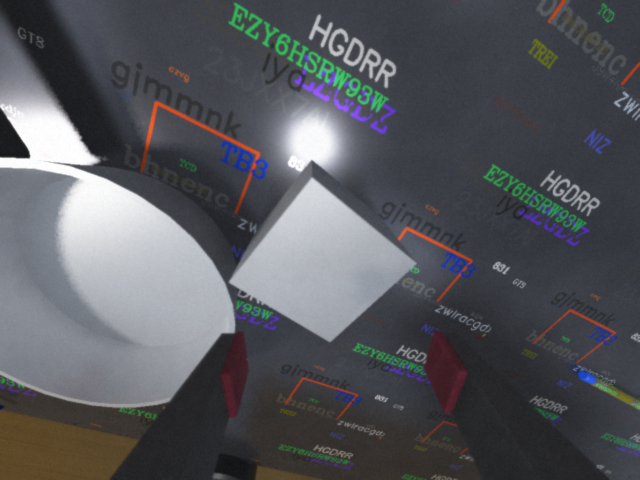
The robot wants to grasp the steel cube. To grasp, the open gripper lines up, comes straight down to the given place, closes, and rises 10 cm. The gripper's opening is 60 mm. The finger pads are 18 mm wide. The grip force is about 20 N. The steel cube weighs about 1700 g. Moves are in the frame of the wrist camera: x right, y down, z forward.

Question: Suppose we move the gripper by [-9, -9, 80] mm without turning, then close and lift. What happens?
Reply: It slips out as the fingers close.

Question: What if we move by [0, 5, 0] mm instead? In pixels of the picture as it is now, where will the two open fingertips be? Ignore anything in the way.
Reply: [246, 366] and [428, 364]

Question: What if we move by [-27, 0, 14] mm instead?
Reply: [186, 334] and [343, 334]
